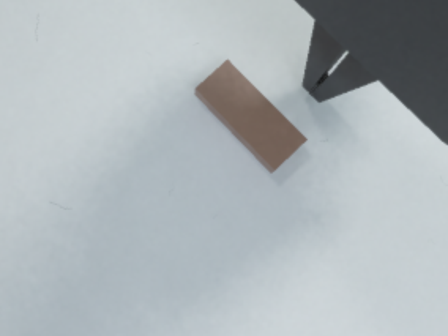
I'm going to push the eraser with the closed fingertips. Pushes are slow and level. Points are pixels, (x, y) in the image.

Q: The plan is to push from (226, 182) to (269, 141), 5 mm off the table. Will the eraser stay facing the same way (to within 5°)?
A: No.
